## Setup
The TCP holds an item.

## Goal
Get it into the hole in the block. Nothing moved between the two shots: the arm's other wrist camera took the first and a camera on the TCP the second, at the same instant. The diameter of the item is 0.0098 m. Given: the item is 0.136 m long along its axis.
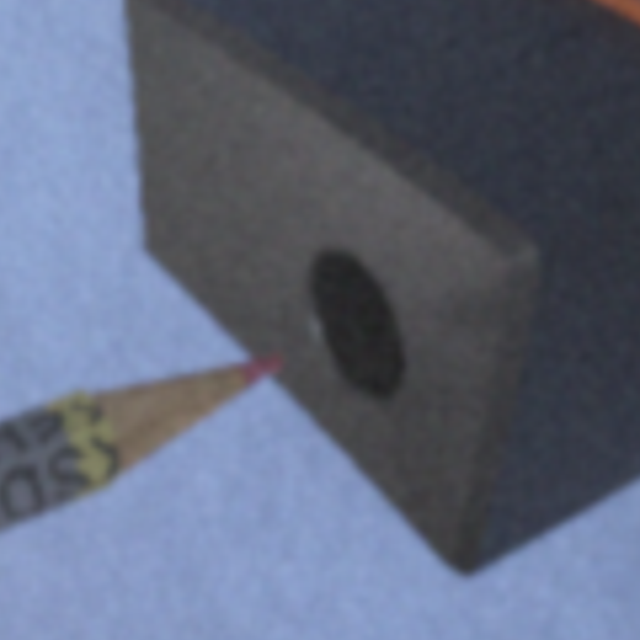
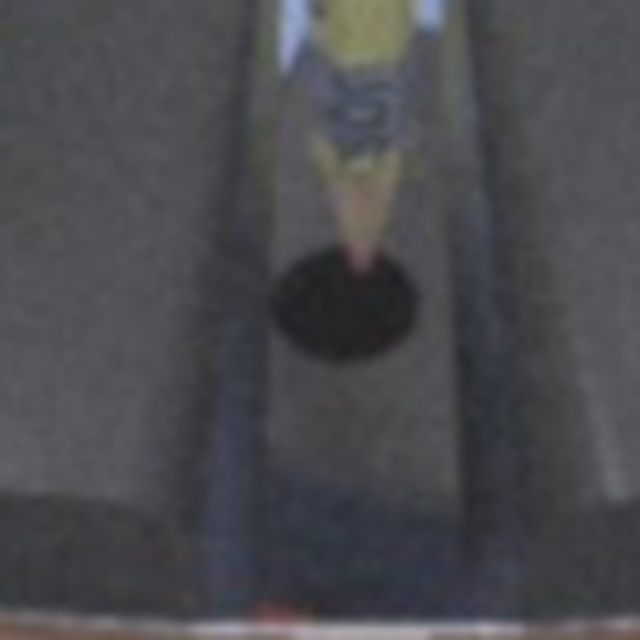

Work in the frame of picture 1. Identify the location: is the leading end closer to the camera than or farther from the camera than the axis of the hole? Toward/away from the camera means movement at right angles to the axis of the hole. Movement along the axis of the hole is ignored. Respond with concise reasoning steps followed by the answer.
Picture 1: leading end at (281, 359), hole at (353, 327)
Picture 2: leading end at (361, 268), hole at (345, 300)
Let g be the gap along the axis, d the offset away from picture 1's camera, and s the offset downward in picture 1
s ≈ 0.0 mm
In picture 1 it looks 7.8 mm out along the axis: 0.85 g + 0.52 d = 7.8
In picture 2 it looks 1.7 mm across the axis (right is positive): -0.46 d - 0.89 s = 1.7
Solving: g = 11.4 mm, d = -3.7 mm
=> Closer
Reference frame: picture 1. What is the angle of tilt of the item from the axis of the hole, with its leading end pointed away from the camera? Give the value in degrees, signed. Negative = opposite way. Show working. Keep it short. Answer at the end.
If it were straight, the item would be seen about 62° from end-on
It's seen about 62° from end-on
Its tail end leans 62 - 62 = 0°
=> 0
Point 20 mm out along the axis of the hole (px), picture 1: (193, 396)
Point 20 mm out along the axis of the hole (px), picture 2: (344, 194)
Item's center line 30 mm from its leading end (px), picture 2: (361, 82)
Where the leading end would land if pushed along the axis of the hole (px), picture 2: (361, 326)
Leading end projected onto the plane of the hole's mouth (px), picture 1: (371, 320)
